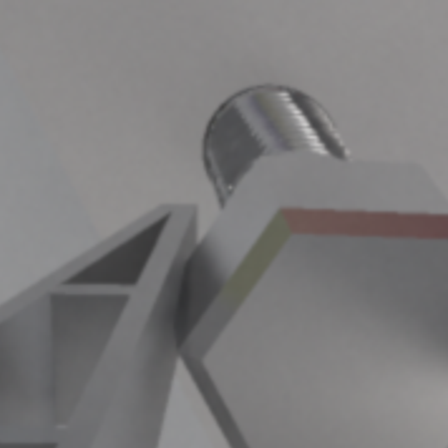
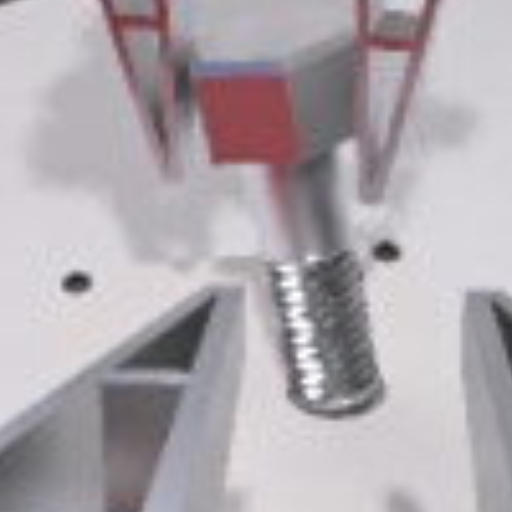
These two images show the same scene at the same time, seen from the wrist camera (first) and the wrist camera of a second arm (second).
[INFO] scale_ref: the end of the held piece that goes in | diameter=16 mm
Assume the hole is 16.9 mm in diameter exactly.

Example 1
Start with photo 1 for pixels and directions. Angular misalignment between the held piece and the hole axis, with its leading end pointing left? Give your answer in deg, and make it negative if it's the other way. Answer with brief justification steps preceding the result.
Leading end at [270, 147]
50 mm back along its center line: [334, 306]
If it were straight, that would be at [238, 305]
The difference has a component of 94.2 px right
At about 11.34 px/mm, that's 94.2 / 11.34 = 8.3 mm
Its back end leans asin(8.3 / 50) = 10° that way, so its leading end points left
=> +10
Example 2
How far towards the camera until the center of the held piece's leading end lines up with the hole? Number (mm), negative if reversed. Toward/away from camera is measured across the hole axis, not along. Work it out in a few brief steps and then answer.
Photo 1: leading end at [270, 147], hole at [271, 152]
Photo 2: leading end at [334, 385], hole at [336, 389]
Let g be the gap along the axis, d the offset away from photo 1's camera, and s the offset to the right in photo 1
s ≈ -0.2 mm
In photo 1 it looks -0.5 mm out along the axis: 0.28 g + 0.96 d = -0.5
In photo 2 it looks 0.6 mm out along the axis: 0.83 g + 0.51 d + 0.24 s = 0.6
Solving: g = 1.3 mm, d = -0.9 mm
=> -0.9
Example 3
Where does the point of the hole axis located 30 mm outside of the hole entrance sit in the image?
[255, 234]
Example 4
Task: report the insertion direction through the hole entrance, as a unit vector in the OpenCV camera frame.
[0.01, -0.29, 0.96]
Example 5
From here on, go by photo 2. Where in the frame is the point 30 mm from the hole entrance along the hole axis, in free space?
[335, 231]
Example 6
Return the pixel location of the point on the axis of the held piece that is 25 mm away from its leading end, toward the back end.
[309, 253]
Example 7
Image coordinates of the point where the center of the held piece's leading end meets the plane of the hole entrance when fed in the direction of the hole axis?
[335, 392]
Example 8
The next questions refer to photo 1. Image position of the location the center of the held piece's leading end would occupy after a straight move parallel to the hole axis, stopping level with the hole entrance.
[270, 144]
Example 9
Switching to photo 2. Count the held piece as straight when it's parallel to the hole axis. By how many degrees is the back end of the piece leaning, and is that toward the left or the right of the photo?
9°, toward the left.
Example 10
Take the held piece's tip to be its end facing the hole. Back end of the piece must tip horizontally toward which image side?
Right
